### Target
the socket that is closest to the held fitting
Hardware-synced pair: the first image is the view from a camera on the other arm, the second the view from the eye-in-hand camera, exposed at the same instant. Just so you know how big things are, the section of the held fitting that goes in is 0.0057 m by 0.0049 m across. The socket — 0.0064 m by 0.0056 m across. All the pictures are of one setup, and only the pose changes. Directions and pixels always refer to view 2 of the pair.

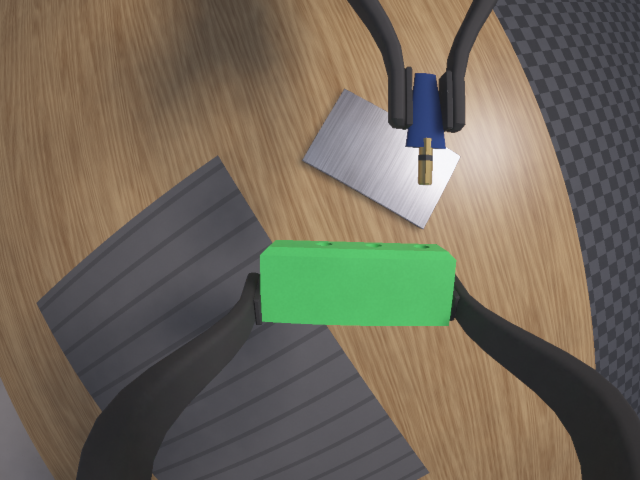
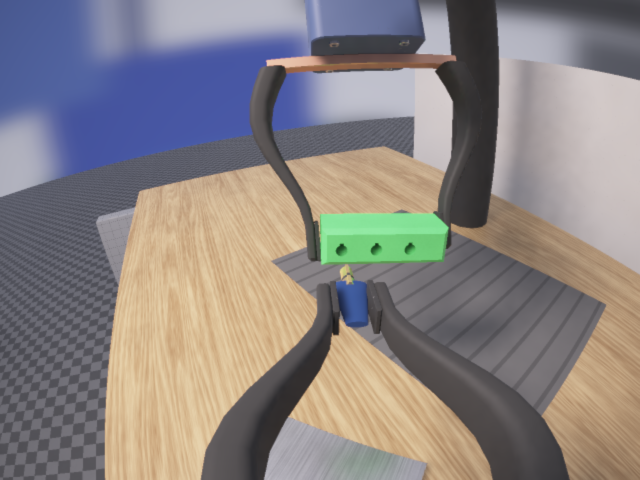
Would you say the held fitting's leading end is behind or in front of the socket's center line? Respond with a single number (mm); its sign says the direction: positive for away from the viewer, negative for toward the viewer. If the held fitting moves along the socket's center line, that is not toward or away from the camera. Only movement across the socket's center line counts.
0
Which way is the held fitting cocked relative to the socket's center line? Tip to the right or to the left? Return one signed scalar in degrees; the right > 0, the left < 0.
0
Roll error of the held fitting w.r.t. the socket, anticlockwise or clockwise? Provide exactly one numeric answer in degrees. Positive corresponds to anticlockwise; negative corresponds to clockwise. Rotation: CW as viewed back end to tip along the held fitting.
0
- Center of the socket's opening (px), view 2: x=341, y=250
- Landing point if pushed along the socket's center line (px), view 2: x=341, y=250
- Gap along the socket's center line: 20 mm

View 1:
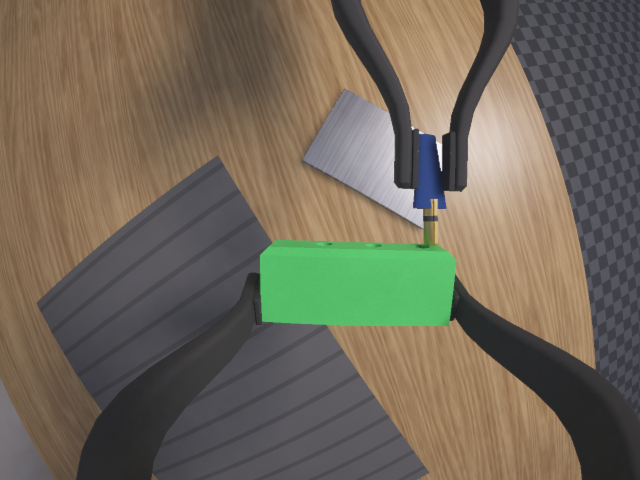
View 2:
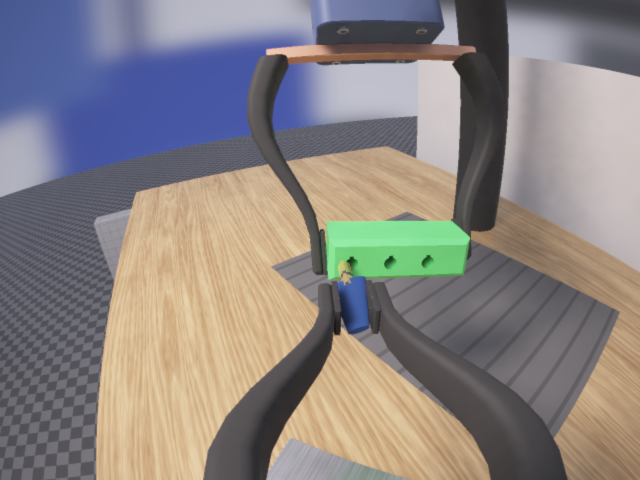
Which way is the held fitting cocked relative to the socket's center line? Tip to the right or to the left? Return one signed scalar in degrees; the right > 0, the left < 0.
-1
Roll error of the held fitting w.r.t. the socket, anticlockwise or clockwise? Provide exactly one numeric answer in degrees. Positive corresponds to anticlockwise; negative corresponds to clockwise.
22
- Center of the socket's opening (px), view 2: x=351, y=264
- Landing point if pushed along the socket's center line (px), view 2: x=343, y=265
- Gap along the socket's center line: 0 mm
